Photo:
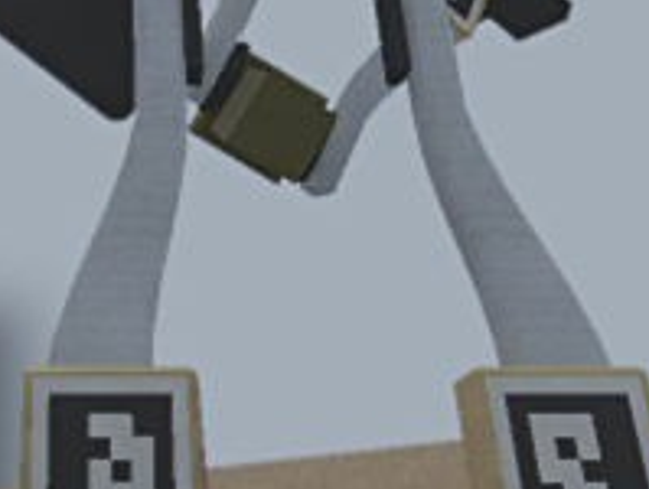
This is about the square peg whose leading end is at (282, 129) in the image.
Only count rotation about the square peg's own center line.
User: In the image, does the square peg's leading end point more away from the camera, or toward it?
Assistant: toward

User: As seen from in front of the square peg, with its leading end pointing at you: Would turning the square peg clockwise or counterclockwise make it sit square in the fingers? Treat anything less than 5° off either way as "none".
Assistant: clockwise

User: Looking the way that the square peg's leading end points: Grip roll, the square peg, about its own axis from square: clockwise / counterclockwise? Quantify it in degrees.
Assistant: 7° clockwise

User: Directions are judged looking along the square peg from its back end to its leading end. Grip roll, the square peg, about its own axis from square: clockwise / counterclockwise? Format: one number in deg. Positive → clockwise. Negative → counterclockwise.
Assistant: 7
